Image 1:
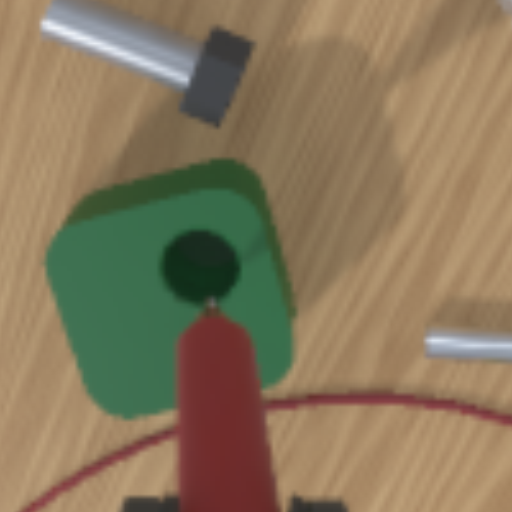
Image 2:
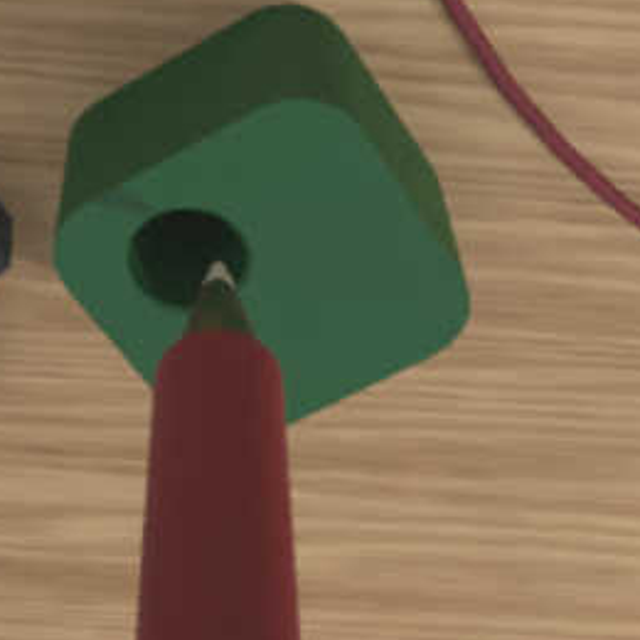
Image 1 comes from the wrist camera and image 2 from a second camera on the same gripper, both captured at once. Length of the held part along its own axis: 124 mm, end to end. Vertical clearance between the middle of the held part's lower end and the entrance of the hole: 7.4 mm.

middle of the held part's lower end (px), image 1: [210, 302]
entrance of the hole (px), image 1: [200, 268]
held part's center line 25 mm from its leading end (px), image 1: [214, 345]
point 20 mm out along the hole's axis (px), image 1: [193, 297]
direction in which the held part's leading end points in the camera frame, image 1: [0.01, -0.45, 0.90]
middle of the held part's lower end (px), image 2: [218, 267]
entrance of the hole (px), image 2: [186, 262]
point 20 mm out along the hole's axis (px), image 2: [185, 346]
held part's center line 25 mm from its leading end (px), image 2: [218, 364]
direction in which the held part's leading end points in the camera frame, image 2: [0.01, -0.42, 0.91]
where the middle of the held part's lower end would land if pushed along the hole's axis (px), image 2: [217, 237]
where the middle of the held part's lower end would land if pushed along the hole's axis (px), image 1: [212, 292]
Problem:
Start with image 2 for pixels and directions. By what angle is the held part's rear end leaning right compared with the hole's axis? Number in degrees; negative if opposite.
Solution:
-1
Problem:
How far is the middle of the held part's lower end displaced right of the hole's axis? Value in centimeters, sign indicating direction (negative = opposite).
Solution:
0.47
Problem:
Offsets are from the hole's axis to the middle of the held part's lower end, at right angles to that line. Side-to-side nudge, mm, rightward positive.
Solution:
-4.7 mm
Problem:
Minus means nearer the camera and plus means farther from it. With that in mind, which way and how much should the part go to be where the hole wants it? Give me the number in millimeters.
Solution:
+4.3 mm
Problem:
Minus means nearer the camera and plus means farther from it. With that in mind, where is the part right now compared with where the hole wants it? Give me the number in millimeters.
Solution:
-4.3 mm
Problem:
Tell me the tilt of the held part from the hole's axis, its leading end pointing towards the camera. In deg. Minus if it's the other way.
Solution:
-6
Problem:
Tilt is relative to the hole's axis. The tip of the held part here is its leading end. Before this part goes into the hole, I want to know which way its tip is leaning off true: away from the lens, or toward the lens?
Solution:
Away from the lens
